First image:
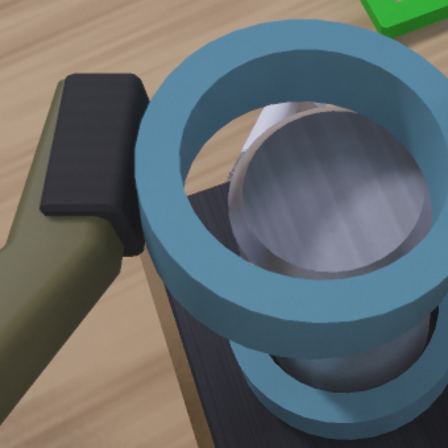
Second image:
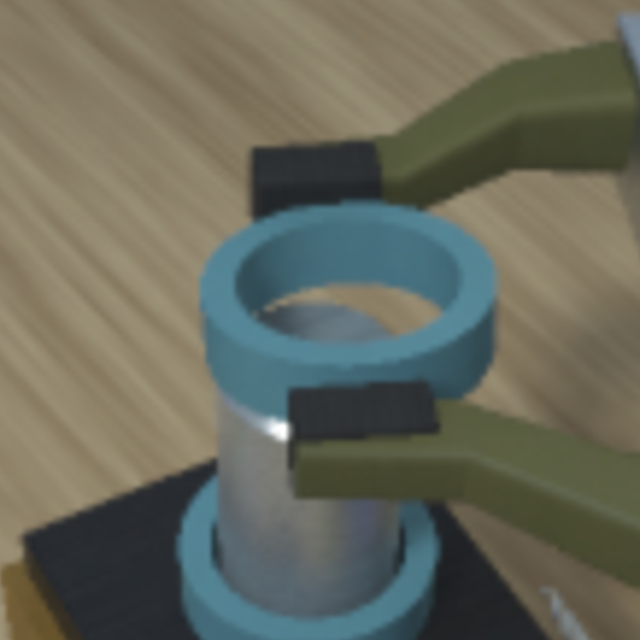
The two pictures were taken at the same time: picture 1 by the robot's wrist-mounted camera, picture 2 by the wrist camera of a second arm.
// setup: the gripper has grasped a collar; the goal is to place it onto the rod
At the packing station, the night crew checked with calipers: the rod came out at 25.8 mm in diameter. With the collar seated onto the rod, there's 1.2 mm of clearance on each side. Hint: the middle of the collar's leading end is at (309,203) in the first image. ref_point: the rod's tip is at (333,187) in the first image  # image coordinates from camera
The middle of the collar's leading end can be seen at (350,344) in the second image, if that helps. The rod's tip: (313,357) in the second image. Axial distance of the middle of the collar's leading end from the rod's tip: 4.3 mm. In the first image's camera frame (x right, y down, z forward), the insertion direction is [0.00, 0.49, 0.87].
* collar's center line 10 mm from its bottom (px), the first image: (317,156)
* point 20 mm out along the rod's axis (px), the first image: (323,94)
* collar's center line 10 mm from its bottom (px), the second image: (347,279)
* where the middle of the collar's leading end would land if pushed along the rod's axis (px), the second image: (349,368)
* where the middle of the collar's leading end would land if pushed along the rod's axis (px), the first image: (312,220)
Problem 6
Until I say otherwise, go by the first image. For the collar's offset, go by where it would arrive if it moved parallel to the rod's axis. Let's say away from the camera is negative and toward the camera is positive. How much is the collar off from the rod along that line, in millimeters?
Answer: +4 mm
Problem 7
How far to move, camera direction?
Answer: 4 mm away from the camera.
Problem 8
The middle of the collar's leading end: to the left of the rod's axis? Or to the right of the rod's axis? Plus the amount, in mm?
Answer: 3 mm left
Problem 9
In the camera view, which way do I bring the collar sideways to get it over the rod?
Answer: To the right
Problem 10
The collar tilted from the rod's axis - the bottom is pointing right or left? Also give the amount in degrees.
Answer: 9° left
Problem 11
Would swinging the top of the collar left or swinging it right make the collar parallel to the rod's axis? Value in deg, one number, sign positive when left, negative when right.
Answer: 9
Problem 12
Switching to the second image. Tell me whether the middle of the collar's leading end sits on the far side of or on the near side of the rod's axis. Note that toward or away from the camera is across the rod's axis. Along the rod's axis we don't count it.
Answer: near side
